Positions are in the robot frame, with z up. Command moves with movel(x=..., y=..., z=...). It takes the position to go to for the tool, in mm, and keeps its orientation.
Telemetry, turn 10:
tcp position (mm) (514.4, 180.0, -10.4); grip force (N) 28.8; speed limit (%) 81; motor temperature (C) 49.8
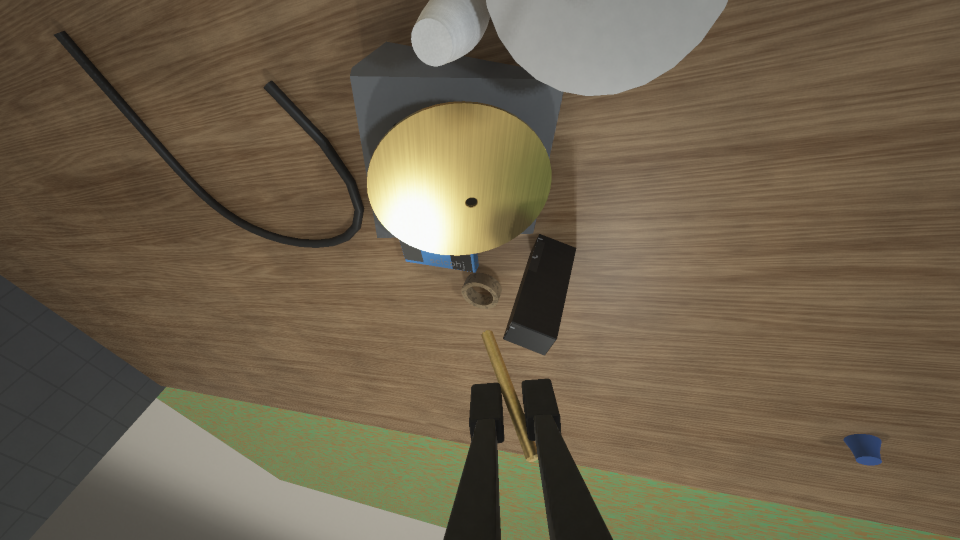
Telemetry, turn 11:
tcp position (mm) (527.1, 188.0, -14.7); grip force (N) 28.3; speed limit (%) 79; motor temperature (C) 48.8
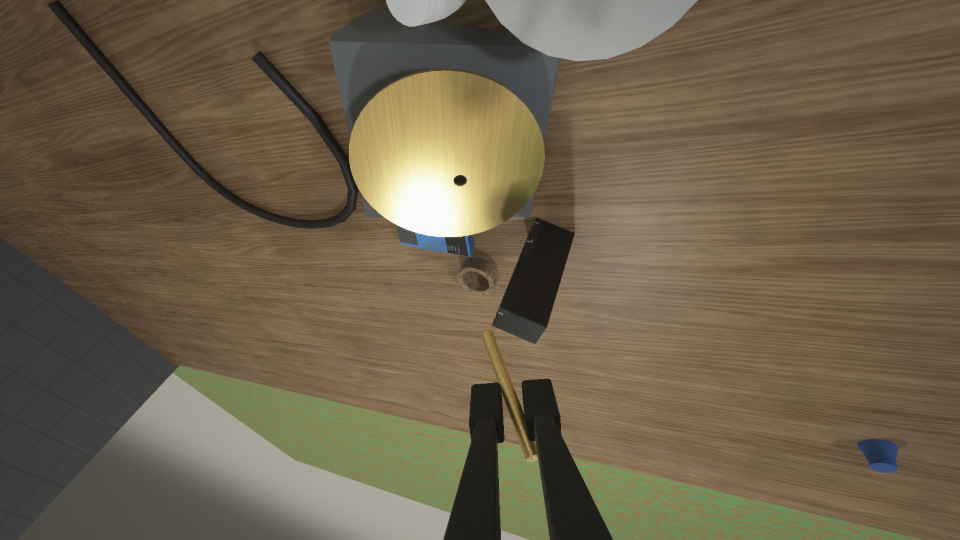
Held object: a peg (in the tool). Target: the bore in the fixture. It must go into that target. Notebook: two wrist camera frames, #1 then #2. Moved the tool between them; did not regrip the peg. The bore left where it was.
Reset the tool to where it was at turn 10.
movel(x=514.4, y=180.0, z=-10.4)
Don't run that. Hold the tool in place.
movel(x=527.1, y=188.0, z=-14.7)
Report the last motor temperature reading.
48.8 C
